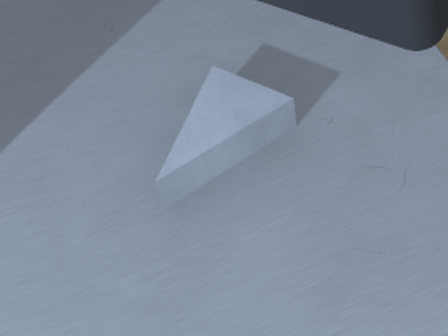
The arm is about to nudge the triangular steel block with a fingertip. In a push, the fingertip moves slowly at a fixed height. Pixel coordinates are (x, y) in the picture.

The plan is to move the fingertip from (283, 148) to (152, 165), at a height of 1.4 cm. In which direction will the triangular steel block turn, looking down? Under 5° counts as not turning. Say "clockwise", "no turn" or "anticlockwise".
clockwise
